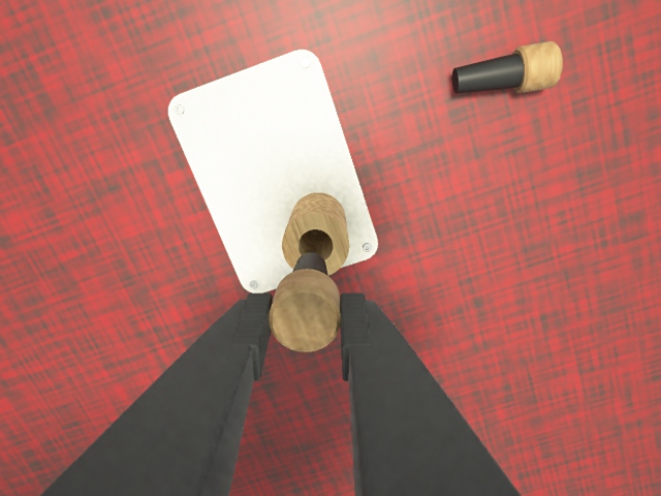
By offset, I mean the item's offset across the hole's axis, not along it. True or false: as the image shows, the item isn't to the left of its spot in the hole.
False
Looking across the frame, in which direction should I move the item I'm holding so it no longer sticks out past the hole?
To the right.
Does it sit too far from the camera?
Yes.
